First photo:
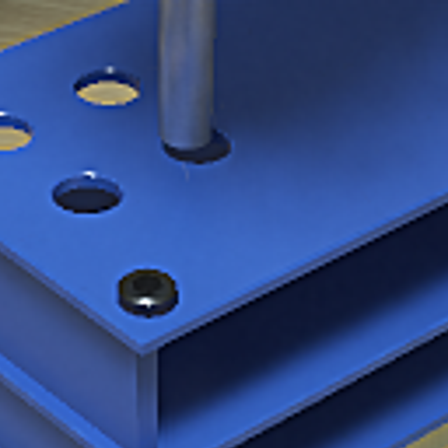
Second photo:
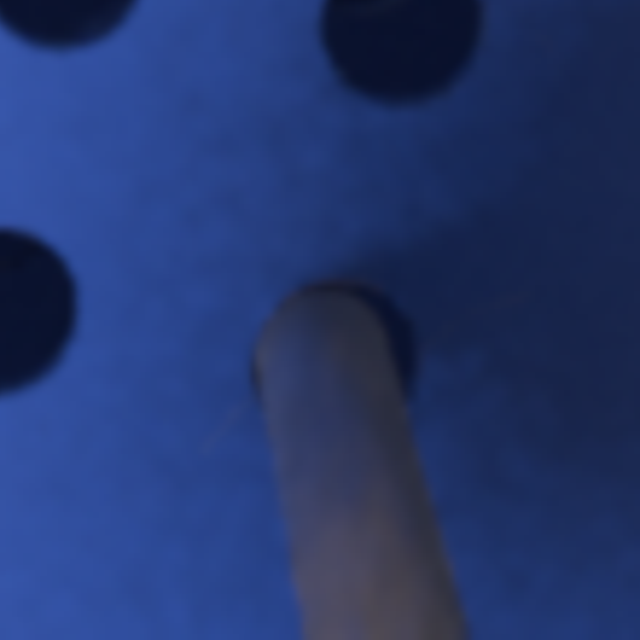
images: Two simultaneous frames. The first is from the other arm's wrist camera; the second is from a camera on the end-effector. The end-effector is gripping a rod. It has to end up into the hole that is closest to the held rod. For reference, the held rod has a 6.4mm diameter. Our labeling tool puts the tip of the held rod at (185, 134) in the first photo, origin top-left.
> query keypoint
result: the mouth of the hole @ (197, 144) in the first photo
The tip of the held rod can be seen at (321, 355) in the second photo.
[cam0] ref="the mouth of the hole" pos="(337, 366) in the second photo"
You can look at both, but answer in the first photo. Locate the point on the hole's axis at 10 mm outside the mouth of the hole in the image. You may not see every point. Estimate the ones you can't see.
(197, 66)

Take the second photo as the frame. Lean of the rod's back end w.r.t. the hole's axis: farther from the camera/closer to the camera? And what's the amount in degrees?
1.2° farther

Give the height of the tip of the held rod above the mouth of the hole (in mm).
1.4

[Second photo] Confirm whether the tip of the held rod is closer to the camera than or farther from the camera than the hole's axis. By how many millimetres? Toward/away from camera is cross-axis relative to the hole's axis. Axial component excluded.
1.3 mm closer

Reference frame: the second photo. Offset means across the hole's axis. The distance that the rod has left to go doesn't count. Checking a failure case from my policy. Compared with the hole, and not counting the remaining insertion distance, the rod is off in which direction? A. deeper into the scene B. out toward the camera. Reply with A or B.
B

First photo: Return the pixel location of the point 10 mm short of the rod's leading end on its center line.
(186, 56)

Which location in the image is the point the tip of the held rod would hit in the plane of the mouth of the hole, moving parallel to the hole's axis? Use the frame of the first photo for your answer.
(185, 144)

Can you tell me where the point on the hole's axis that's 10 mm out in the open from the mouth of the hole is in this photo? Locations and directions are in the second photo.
(360, 442)

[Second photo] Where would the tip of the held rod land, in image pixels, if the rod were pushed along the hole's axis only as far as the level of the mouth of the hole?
(319, 345)

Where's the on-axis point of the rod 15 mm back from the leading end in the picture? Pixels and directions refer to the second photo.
(351, 483)

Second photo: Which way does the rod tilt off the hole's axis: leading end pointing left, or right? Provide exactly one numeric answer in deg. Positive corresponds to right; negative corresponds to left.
+1.2

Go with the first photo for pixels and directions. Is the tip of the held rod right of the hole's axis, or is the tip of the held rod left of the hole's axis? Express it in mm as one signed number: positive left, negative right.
+1.4

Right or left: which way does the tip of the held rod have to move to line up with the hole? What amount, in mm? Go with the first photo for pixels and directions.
1.4 mm right
